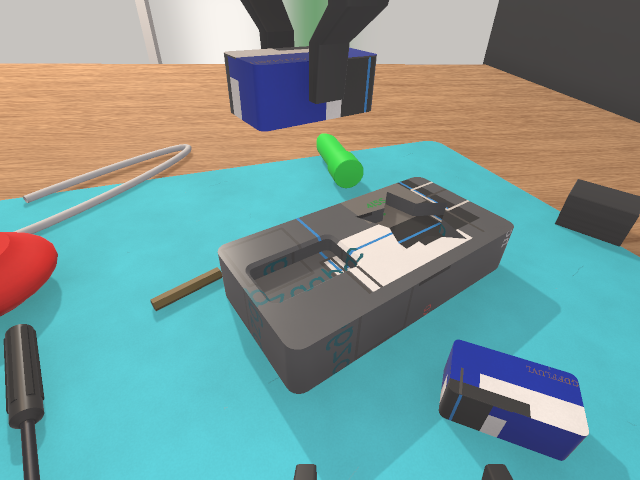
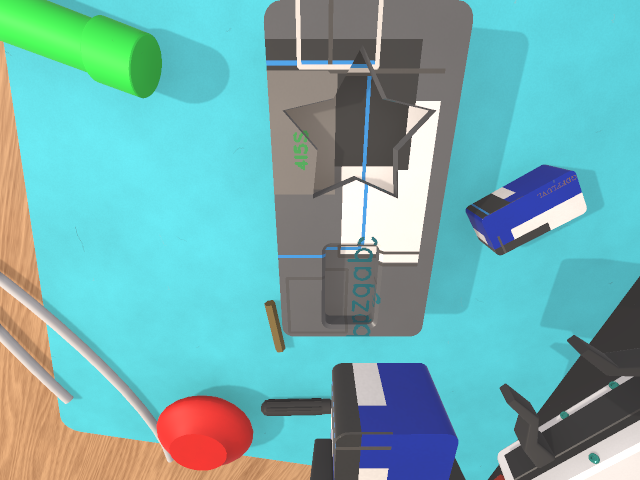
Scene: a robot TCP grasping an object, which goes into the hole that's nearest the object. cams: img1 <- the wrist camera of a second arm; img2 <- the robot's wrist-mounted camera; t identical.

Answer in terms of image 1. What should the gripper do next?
It's lined up and straight, so push it straight in.
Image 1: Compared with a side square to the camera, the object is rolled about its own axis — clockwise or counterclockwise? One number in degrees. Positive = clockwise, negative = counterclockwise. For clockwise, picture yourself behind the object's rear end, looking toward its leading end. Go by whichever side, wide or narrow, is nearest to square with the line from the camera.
-33
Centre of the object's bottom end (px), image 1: (303, 110)
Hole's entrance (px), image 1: (304, 264)
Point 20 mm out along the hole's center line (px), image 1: (304, 235)
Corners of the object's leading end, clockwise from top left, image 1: (228, 111), (333, 94), (374, 110), (261, 132)
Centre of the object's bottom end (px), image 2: (374, 424)
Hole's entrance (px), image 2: (351, 288)
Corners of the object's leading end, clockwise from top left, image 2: (332, 362), (429, 362), (408, 474), (329, 474)
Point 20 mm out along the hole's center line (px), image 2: (354, 309)
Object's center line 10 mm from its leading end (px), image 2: (380, 456)
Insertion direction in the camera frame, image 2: [0.00, -0.39, 0.92]
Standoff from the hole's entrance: 83 mm
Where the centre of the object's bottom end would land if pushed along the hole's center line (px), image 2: (350, 288)
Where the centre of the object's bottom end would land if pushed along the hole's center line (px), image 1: (305, 264)
